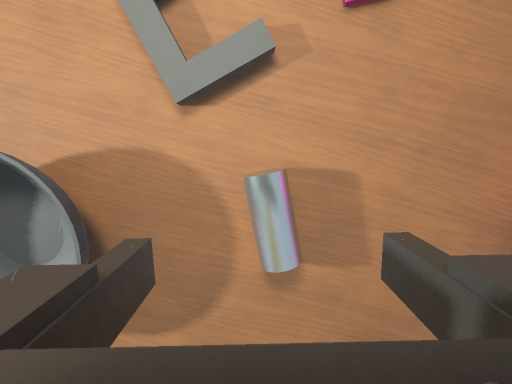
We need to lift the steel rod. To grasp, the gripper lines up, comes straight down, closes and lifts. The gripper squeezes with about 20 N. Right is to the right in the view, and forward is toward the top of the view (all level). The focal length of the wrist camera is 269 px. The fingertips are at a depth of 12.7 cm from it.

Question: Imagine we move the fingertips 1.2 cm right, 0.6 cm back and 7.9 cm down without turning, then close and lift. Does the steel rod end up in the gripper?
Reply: No.

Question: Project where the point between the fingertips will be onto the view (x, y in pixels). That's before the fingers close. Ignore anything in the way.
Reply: (278, 222)

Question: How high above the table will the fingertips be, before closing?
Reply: 3.3 cm
